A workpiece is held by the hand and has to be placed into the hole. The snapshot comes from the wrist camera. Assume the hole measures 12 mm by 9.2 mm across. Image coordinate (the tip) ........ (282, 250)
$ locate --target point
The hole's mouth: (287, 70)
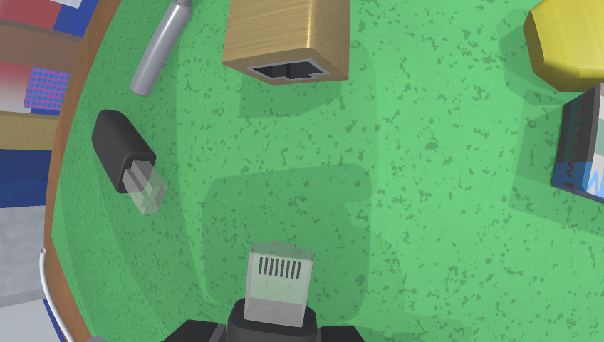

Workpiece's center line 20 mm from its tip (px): (271, 334)
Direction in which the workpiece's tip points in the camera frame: [0.13, -0.99, -0.08]
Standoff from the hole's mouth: 34 mm
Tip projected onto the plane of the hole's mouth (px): (292, 69)
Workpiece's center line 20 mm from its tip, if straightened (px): (278, 337)
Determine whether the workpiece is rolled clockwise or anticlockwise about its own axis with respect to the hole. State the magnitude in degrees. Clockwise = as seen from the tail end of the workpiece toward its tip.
Clockwise, 27°
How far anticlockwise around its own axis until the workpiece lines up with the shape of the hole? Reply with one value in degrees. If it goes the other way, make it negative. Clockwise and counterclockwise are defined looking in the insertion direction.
+27
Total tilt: 5°
